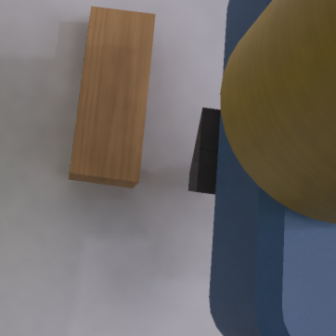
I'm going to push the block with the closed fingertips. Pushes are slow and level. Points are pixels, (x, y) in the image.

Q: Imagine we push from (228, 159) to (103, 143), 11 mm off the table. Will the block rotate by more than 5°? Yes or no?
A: Yes

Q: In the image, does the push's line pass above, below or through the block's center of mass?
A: Below it
